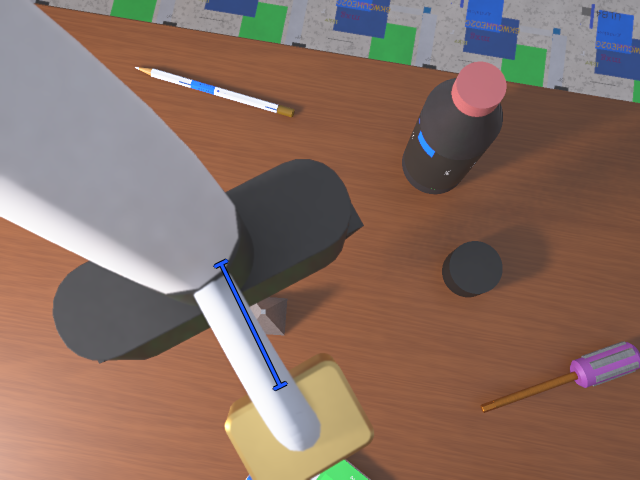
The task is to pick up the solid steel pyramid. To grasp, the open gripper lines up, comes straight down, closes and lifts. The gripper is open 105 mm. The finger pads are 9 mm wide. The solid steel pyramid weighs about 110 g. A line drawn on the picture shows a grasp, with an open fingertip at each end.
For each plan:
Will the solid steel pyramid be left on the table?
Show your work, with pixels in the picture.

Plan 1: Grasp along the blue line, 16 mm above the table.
Open fingertips: (221, 263) and (280, 386)
Way in: clear.
The fingers overlap it by 7 mm from their tips.
They meet a corner or a slope.
That's too steep for friction to hold.
Answer: Yes.
